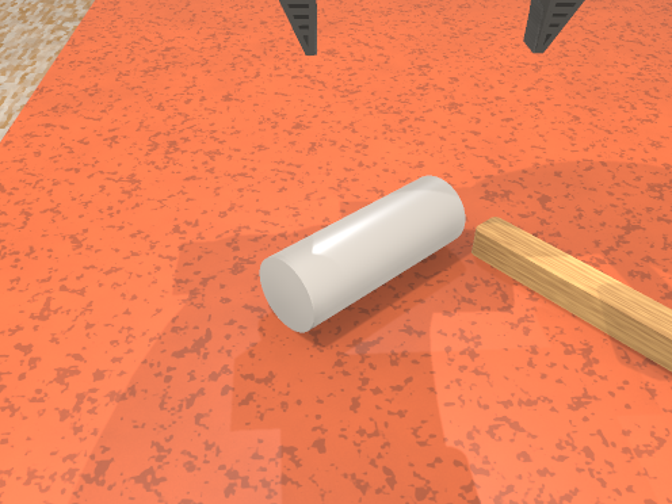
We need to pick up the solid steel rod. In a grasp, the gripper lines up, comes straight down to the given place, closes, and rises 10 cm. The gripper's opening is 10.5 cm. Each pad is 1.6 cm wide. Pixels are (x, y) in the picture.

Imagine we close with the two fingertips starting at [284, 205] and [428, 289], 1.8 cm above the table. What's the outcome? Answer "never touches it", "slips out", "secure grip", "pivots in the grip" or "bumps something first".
secure grip
